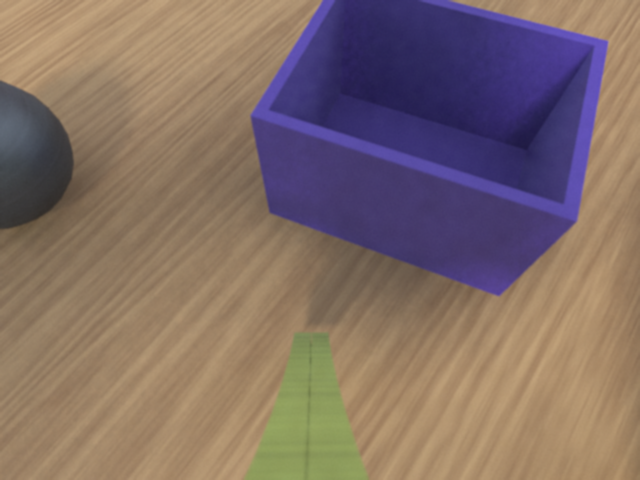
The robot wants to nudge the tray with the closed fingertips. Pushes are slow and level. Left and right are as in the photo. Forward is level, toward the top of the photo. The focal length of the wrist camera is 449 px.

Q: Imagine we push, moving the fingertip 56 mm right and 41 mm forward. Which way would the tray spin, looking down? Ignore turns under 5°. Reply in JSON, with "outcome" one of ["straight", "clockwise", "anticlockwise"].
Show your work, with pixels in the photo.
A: The push goes from (311, 342) to (463, 233).
In the photo, it goes mostly right.
The center of mass is at (417, 145). Projected to the push's height, it's at (412, 164).
The push's line passes below the center of mass.
Pushing right, below the center of mass, turns it counterclockwise.
Answer: {"outcome": "anticlockwise"}
